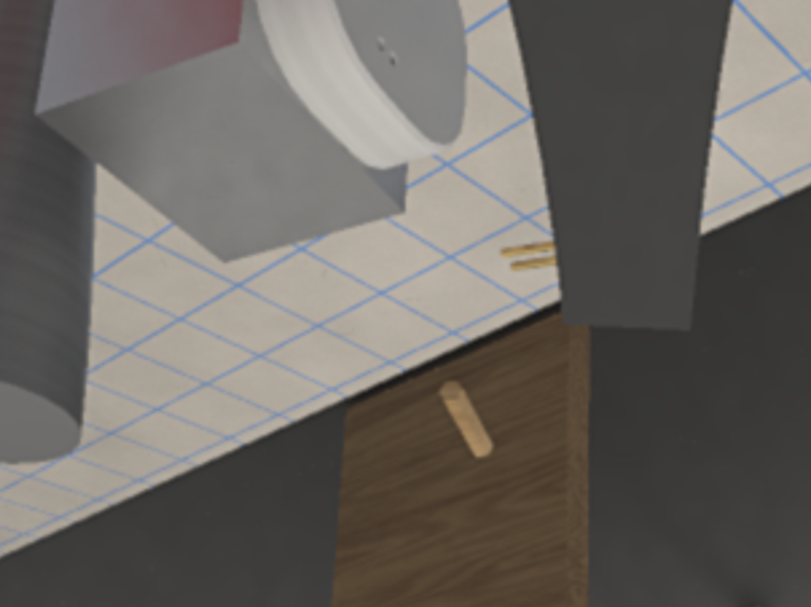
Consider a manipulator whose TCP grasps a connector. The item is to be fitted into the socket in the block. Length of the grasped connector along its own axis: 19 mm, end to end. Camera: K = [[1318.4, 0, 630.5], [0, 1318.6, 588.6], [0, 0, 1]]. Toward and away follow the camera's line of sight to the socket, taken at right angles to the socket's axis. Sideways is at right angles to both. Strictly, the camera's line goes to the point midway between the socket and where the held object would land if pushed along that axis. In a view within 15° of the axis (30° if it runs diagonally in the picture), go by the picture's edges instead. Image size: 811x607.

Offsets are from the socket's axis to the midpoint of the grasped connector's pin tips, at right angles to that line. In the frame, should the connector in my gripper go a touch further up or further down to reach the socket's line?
up
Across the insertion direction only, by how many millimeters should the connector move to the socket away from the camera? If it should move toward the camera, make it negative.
+18.9 mm
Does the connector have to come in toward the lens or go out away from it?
out
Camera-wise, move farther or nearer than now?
Farther
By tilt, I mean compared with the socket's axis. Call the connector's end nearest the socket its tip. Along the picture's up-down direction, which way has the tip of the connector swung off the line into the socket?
Upward
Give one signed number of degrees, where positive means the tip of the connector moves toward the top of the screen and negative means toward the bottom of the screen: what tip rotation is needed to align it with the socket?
-5.1
